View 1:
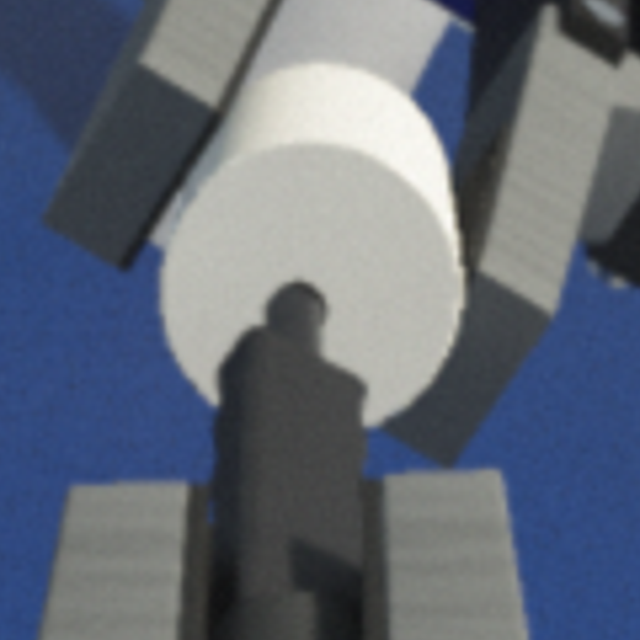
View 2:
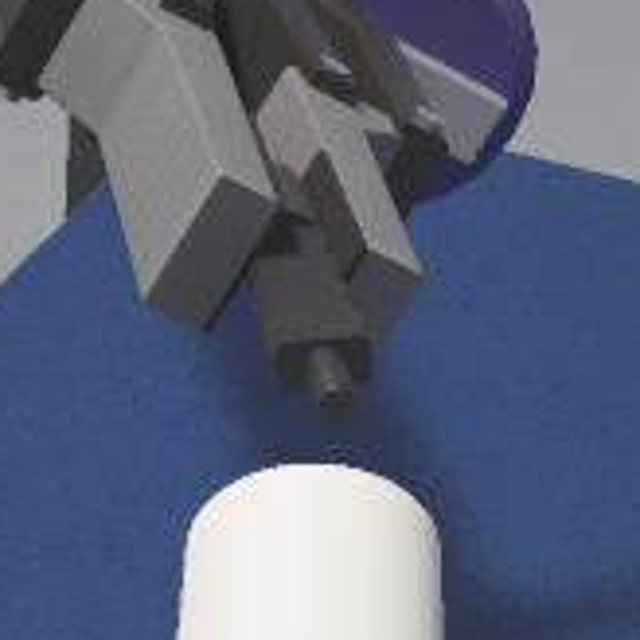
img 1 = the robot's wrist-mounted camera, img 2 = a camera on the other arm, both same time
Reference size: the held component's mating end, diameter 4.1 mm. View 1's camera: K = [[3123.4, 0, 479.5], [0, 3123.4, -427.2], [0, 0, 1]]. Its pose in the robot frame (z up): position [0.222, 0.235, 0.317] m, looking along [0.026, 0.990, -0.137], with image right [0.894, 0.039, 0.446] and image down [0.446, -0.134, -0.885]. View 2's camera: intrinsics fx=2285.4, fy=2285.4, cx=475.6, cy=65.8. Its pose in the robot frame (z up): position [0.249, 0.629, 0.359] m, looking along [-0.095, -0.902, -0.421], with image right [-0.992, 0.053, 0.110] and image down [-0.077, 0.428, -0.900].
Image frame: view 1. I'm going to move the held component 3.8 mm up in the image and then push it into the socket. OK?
Not yet. That move goes the wrong way. Tilt the held component's back end 19° up in the image, pivoting on its tip. Move the held component 3.8 mm down in the image. Then guide it straight in.
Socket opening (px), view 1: (297, 310)
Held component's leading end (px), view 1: (292, 311)
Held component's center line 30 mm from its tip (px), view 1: (287, 573)
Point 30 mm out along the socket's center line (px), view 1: (287, 410)
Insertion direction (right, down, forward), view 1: [-0.04, 0.02, 1.00]
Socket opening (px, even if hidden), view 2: (314, 567)
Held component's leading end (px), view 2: (338, 406)
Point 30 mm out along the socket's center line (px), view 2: (321, 344)
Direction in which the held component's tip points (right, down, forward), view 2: [0.22, 0.32, -0.92]
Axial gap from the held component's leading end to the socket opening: 17.6 mm
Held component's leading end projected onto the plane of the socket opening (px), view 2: (335, 542)
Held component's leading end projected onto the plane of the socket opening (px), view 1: (298, 260)
